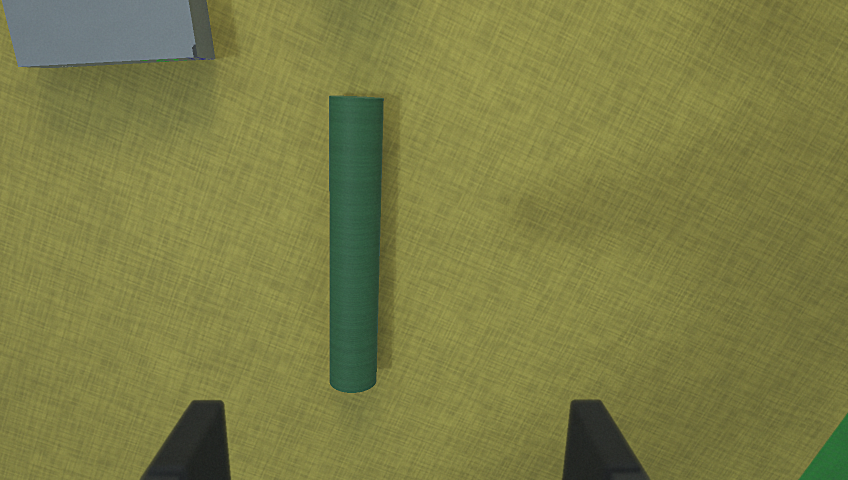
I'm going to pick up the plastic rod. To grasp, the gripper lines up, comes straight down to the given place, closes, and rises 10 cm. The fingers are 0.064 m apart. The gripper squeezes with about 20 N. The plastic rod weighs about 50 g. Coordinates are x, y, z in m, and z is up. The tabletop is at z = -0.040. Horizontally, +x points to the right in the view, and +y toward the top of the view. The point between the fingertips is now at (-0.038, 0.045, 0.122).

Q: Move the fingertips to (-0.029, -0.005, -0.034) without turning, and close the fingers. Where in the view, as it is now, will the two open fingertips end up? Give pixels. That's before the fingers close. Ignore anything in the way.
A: (356, 334) and (486, 335)

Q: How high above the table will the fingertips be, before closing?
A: 0.006 m

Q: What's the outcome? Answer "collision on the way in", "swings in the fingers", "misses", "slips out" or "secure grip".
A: collision on the way in

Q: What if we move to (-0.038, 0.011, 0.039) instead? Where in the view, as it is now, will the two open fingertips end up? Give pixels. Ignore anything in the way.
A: (311, 387) and (491, 387)
